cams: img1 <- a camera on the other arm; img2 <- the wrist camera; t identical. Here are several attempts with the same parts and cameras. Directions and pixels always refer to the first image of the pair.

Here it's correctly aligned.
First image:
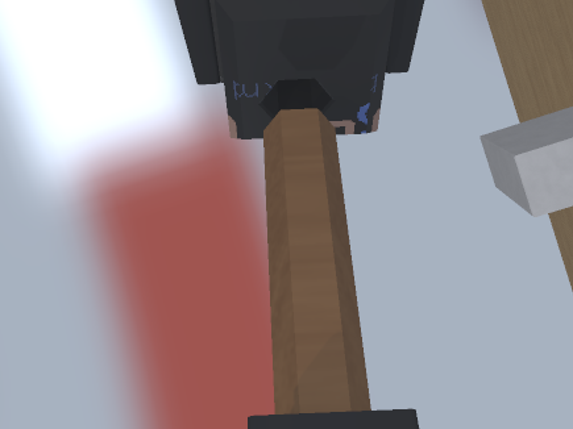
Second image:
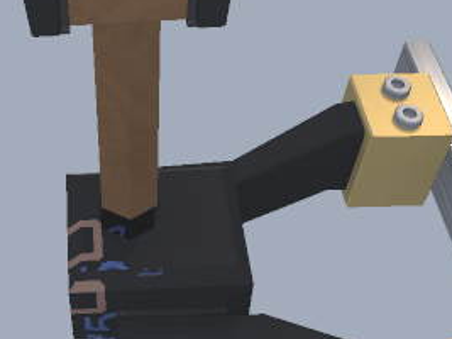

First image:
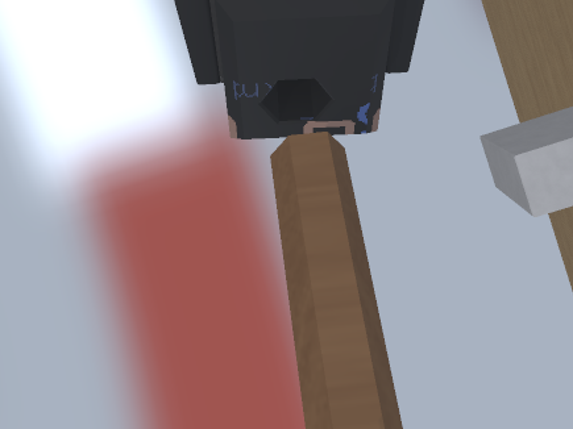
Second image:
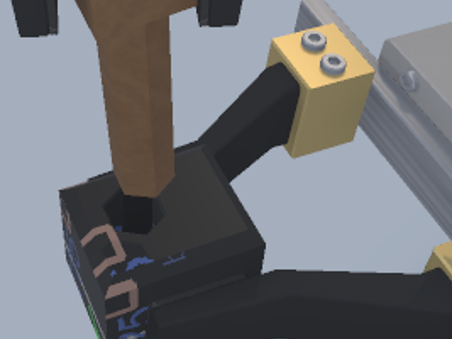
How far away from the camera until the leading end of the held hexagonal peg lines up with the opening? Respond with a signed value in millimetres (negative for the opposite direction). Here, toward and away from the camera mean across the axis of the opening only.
1.5
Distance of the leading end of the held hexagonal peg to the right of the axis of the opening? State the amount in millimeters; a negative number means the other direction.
0.9
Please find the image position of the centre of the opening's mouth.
(296, 102)
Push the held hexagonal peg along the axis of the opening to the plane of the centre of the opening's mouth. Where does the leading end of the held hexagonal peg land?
(302, 95)

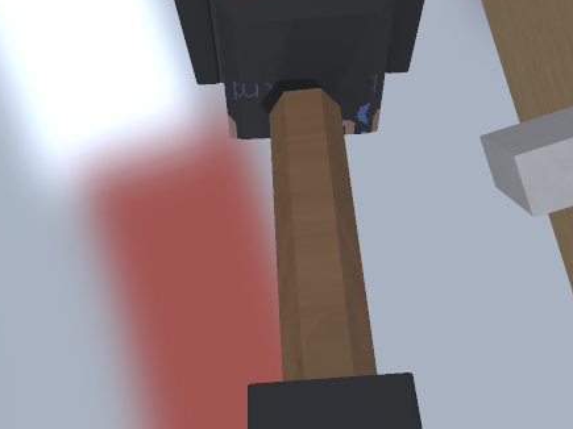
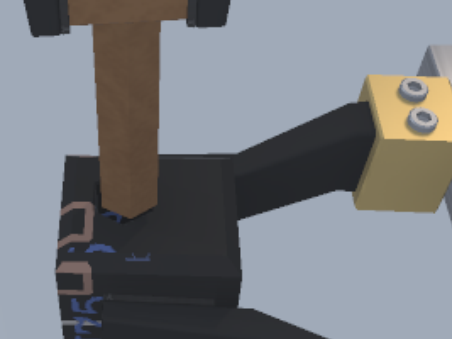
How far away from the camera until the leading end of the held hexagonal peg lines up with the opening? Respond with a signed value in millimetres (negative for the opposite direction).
0.9
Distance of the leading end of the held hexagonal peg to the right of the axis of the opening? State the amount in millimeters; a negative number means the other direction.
1.1
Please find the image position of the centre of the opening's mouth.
(296, 102)
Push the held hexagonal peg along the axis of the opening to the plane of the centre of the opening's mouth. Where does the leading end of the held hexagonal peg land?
(303, 97)

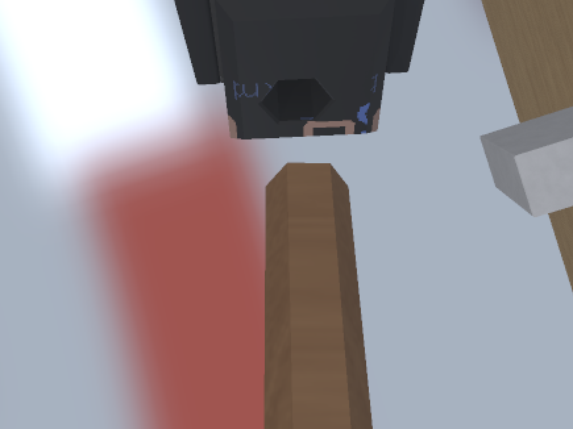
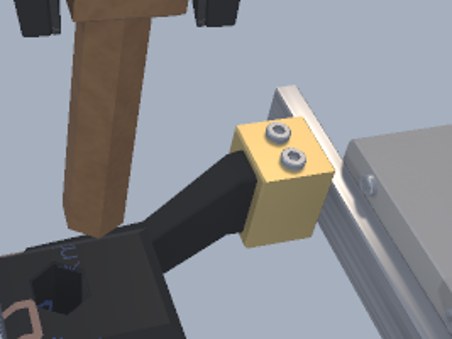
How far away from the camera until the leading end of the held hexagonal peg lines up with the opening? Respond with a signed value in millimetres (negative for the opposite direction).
5.8
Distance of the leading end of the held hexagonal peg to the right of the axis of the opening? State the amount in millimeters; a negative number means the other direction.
0.4
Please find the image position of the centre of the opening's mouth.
(296, 102)
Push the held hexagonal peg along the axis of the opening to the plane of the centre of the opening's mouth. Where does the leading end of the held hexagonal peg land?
(297, 76)

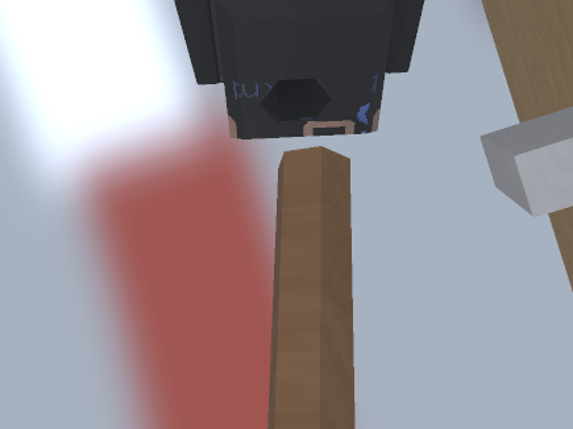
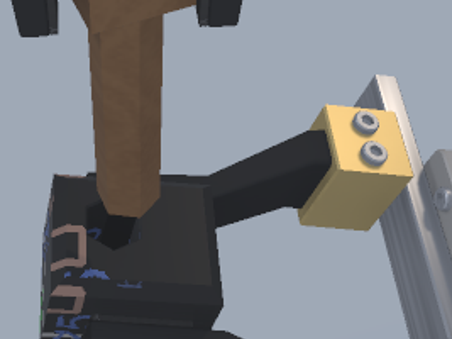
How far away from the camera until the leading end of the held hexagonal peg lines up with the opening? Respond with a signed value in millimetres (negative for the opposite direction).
0.6
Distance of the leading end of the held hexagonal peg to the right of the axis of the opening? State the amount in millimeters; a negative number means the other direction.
1.6
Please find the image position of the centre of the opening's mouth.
(296, 102)
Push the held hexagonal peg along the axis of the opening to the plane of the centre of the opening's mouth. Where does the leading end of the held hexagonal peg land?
(307, 98)
